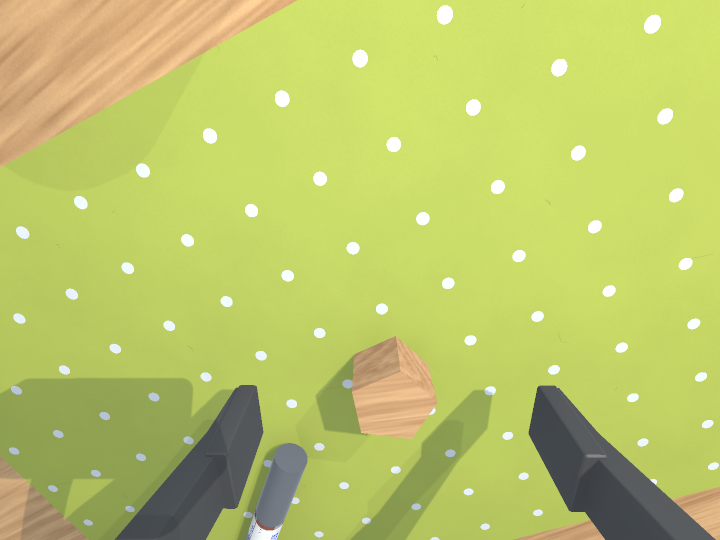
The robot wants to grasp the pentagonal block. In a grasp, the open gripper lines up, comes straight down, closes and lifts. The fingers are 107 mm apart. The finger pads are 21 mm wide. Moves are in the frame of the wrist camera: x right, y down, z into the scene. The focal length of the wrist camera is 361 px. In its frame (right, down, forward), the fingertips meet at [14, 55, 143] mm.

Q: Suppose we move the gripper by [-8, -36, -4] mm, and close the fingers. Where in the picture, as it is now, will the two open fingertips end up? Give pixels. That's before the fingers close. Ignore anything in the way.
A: [237, 321] and [517, 320]

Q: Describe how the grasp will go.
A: The fingers miss it, and close on air.

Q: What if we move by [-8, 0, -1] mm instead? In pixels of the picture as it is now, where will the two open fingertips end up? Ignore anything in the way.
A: [240, 410] and [513, 411]

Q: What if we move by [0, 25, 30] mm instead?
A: [277, 437] and [502, 438]
